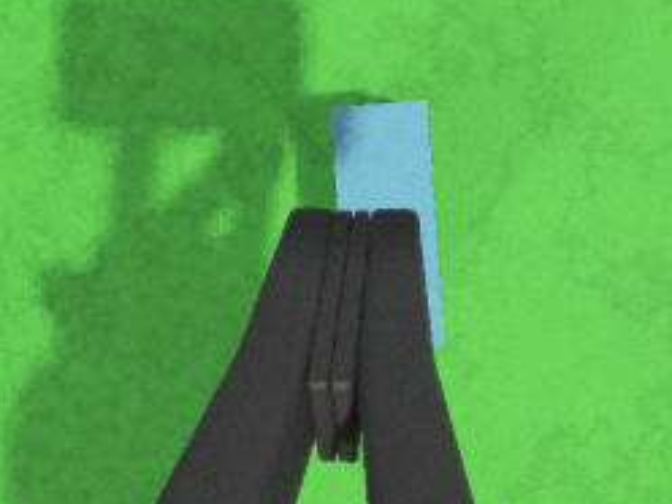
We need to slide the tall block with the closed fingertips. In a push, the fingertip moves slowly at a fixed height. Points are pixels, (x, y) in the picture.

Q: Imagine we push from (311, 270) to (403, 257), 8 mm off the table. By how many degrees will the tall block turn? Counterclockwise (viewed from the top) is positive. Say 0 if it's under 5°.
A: 28
